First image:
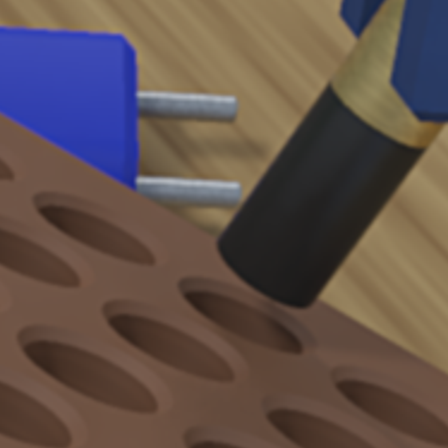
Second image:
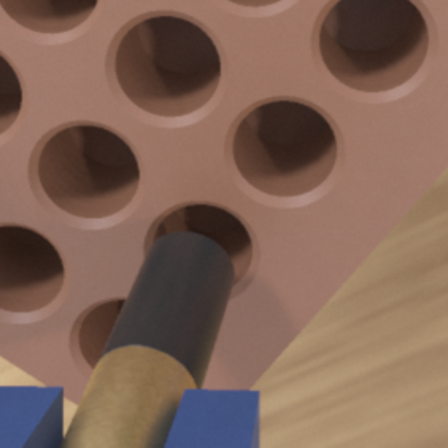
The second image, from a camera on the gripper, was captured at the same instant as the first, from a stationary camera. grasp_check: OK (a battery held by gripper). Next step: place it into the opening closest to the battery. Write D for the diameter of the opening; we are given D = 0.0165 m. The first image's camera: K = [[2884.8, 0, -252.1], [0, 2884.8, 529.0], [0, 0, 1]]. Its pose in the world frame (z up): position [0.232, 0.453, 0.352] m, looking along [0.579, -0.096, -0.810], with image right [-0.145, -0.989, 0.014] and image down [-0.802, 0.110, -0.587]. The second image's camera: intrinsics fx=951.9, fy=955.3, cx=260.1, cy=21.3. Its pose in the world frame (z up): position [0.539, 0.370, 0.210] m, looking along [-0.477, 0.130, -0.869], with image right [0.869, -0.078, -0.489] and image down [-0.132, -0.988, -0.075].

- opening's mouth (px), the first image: [247, 314]
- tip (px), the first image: [263, 273]
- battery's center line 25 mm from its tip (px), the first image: [380, 111]
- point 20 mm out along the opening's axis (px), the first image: [319, 173]
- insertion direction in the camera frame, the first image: [-0.36, 0.83, 0.42]
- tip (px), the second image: [190, 268]
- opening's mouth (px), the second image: [201, 253]
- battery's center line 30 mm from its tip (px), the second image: [134, 417]
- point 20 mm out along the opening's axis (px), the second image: [185, 327]
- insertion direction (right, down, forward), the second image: [0.06, -0.29, 0.96]
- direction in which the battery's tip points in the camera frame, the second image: [0.17, -0.40, 0.90]
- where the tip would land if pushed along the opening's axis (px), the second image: [195, 248]
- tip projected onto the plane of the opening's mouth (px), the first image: [242, 315]
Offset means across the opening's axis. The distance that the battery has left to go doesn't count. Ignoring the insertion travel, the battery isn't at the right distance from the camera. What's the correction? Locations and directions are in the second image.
Move it farther from the camera.
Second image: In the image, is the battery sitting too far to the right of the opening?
No
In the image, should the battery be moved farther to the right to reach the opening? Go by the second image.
Yes
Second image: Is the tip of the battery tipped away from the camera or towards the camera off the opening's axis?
towards
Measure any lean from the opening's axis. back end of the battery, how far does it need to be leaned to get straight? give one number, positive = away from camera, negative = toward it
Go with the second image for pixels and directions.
-8.1°
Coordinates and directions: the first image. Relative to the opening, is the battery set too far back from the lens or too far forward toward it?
Too far forward toward the lens, 1.3 mm.
